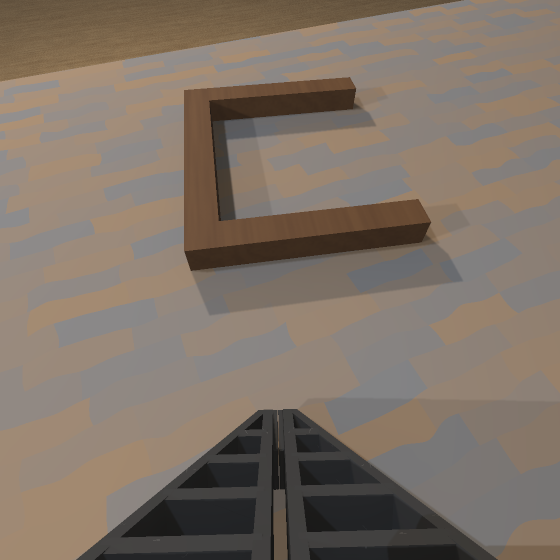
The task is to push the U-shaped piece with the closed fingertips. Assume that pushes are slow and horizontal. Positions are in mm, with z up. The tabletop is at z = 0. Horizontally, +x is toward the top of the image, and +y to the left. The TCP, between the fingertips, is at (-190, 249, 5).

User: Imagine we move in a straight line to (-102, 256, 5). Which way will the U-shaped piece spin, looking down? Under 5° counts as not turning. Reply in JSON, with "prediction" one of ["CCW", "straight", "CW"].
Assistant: {"prediction": "straight"}
